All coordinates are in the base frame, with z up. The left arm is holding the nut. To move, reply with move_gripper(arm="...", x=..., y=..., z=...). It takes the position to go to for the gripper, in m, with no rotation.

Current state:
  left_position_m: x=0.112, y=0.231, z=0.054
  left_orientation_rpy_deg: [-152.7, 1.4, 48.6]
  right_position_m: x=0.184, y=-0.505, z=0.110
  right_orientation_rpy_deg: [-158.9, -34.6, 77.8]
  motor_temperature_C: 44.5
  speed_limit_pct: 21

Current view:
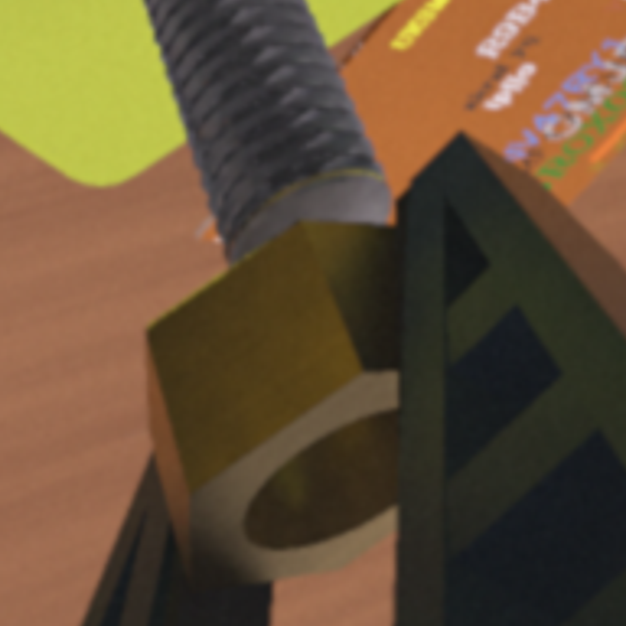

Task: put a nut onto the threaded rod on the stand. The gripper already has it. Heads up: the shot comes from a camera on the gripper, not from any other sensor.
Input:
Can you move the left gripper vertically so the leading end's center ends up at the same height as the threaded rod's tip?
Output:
move_gripper(arm="left", x=0.112, y=0.231, z=0.051)
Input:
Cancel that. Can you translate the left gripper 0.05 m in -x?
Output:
move_gripper(arm="left", x=0.062, y=0.231, z=0.054)
